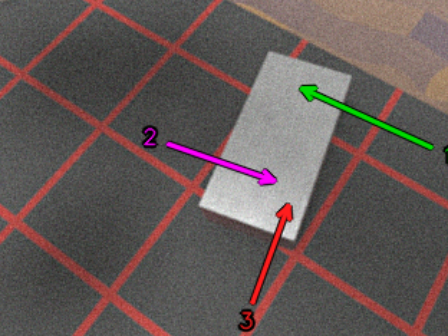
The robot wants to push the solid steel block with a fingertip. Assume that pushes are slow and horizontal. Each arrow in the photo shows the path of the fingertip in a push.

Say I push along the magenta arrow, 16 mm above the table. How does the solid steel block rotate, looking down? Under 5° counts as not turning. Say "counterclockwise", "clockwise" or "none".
counterclockwise
